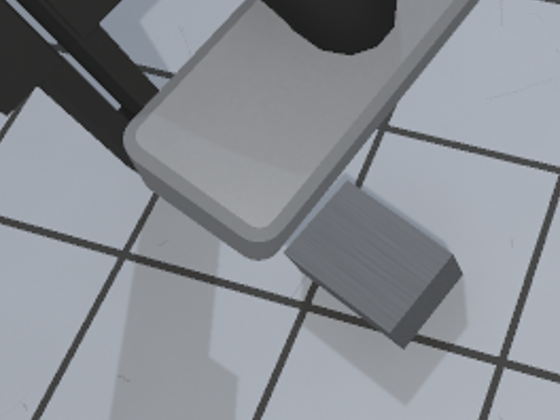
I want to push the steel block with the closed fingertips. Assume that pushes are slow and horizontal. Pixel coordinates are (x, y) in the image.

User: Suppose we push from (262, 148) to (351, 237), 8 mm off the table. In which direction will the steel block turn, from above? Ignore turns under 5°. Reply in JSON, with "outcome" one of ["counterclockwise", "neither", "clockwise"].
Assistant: {"outcome": "neither"}
